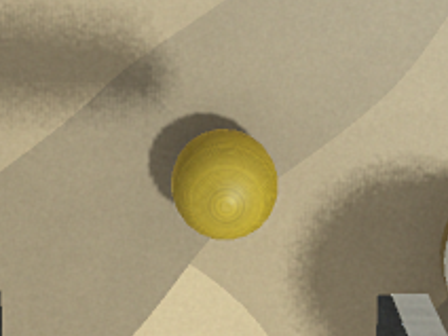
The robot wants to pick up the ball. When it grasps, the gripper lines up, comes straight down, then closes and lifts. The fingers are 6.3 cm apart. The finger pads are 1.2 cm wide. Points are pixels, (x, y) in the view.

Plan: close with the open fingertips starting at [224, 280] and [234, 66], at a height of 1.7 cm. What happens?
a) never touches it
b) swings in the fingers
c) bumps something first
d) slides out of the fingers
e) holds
e
